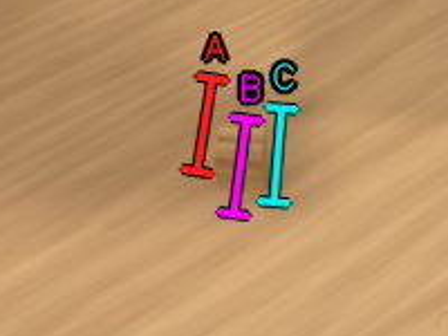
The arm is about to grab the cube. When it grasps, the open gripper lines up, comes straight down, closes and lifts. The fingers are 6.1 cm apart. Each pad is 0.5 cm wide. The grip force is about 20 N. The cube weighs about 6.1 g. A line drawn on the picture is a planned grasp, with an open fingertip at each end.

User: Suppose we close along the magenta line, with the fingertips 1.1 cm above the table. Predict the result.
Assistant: It's held firmly, and lifts cleanly.
